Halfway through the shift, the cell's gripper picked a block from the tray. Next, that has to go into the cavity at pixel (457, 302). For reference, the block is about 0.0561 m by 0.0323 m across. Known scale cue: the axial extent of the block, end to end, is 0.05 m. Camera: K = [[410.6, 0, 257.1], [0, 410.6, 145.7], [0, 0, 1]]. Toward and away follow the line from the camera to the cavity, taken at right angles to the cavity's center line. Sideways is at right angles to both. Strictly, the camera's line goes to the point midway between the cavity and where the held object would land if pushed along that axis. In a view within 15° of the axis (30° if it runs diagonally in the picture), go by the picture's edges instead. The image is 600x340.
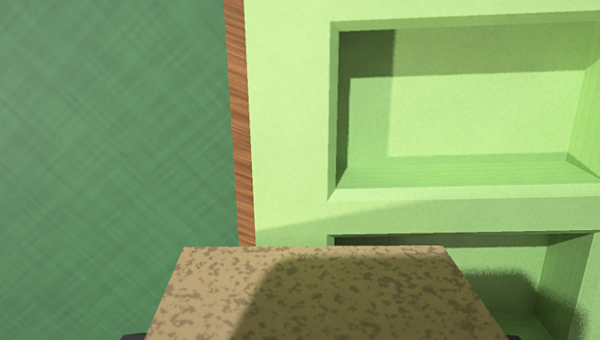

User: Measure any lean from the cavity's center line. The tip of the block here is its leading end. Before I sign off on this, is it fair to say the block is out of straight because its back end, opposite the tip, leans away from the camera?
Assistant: No
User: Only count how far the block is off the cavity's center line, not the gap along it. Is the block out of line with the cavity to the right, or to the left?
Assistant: left
